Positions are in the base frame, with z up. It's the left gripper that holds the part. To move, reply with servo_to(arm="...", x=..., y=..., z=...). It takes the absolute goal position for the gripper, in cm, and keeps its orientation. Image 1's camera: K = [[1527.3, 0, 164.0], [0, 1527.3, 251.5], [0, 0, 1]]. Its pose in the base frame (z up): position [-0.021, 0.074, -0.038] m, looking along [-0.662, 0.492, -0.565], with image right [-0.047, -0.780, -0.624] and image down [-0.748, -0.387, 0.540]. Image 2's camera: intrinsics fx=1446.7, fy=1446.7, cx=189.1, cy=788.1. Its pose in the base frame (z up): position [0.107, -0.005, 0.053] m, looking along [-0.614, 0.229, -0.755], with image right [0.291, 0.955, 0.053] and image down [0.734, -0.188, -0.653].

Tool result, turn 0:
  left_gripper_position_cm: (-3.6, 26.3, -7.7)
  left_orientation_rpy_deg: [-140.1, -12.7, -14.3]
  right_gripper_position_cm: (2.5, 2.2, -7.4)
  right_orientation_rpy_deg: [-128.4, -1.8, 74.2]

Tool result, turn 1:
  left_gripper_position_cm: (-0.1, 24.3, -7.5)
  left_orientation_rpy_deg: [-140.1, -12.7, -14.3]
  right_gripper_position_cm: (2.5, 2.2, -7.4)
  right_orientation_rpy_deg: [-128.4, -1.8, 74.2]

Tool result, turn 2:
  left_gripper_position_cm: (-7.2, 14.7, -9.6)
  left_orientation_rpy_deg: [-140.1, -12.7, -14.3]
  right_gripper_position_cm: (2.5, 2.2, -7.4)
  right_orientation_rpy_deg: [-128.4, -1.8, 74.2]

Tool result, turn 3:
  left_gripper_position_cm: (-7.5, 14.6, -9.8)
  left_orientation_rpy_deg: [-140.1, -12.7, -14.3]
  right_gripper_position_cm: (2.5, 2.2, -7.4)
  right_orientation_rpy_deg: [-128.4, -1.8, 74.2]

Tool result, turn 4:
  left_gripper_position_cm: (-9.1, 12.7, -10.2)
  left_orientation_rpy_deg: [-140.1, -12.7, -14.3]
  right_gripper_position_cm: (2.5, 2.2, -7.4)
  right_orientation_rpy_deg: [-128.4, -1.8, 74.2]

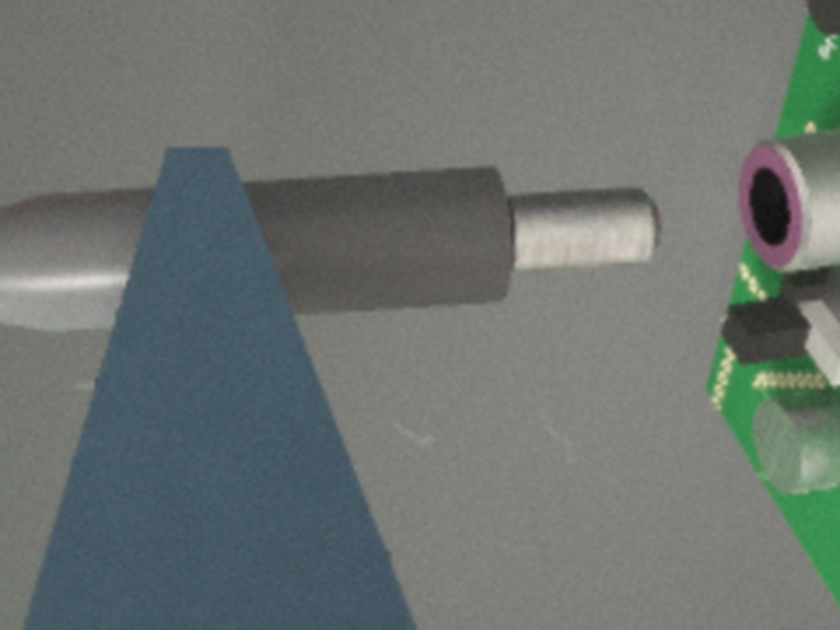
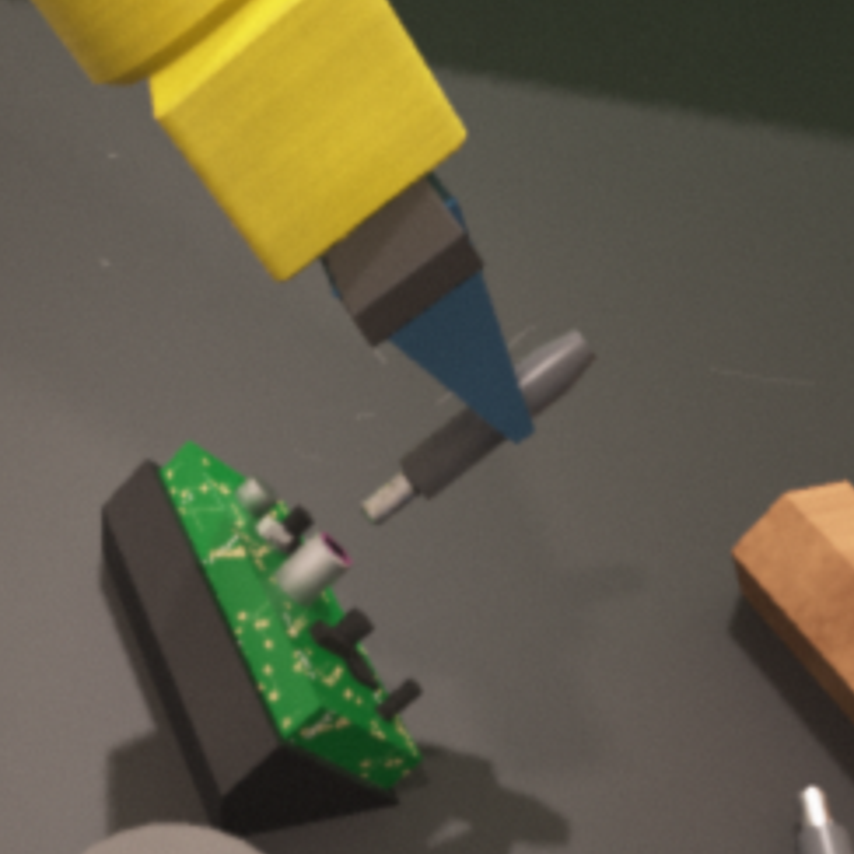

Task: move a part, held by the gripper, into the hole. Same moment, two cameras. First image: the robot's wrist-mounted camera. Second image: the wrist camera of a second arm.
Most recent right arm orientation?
[-128.4, -1.8, 74.2]
